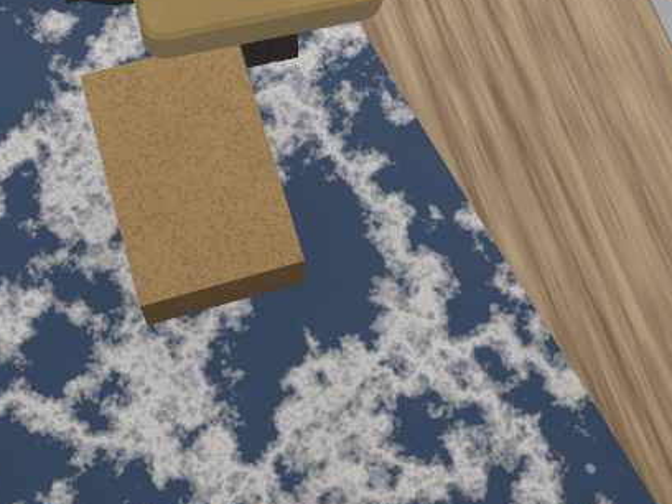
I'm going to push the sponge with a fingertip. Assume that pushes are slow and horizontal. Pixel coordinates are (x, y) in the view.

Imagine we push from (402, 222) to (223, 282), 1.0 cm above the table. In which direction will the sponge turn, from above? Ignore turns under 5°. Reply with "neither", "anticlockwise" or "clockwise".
clockwise
